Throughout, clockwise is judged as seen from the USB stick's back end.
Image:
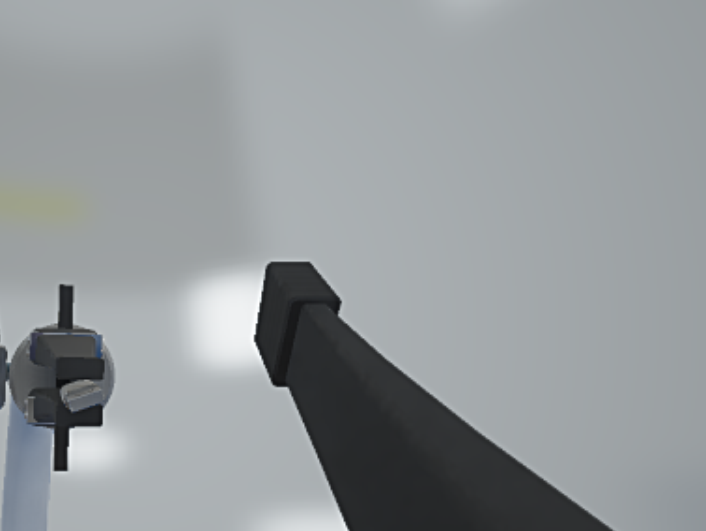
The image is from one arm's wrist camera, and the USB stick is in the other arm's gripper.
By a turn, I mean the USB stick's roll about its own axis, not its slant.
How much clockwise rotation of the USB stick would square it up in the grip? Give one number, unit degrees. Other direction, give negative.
-19
